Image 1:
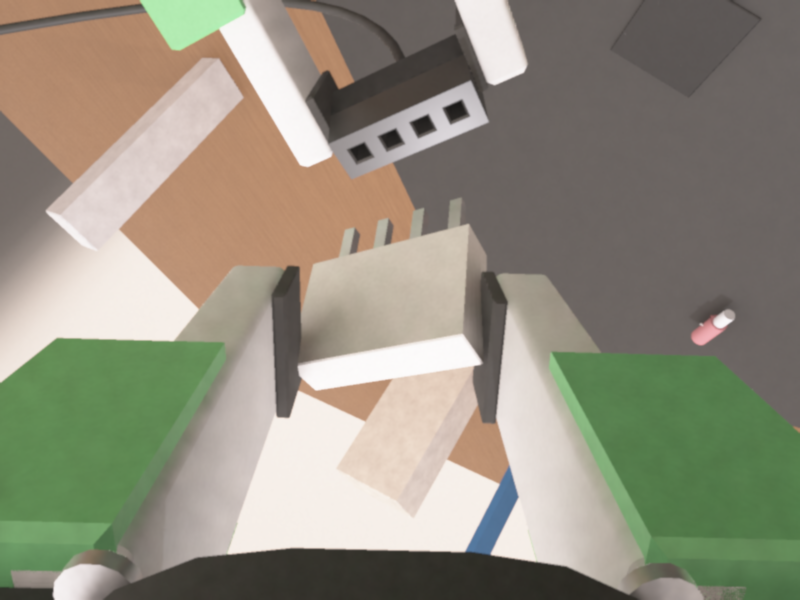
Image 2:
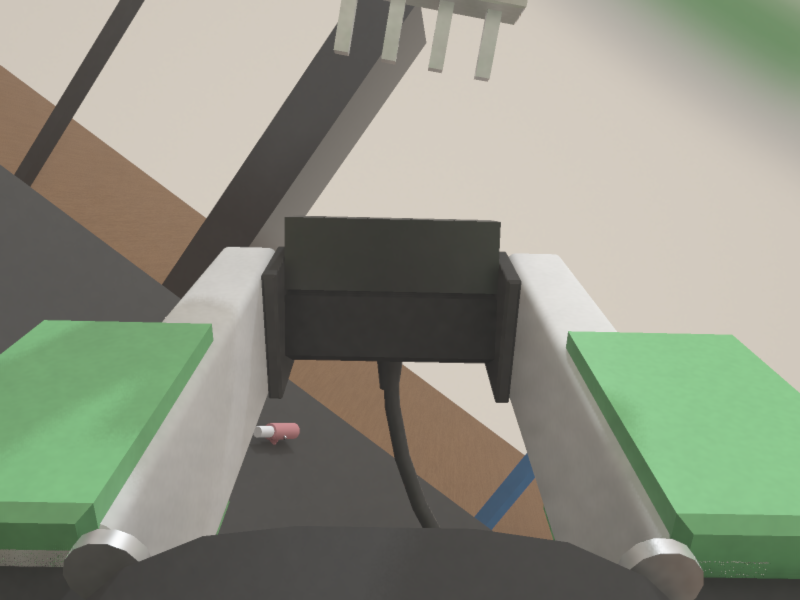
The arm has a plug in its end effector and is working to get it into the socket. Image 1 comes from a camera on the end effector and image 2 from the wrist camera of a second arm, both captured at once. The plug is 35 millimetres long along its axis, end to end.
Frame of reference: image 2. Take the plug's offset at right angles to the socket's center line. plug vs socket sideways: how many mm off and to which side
3 mm, right

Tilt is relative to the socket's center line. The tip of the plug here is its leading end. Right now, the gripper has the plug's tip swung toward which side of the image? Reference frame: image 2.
Left

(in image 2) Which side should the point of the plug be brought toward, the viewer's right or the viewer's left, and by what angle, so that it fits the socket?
The viewer's right, 9°

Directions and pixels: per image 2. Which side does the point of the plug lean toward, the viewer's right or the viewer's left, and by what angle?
The viewer's left, 9°

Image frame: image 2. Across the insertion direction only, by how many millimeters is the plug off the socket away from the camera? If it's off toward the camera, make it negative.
+2 mm
